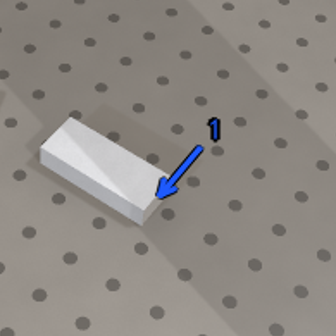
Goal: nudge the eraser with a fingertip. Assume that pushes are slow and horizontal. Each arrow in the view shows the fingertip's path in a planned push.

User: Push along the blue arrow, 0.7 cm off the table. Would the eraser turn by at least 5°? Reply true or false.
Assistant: true
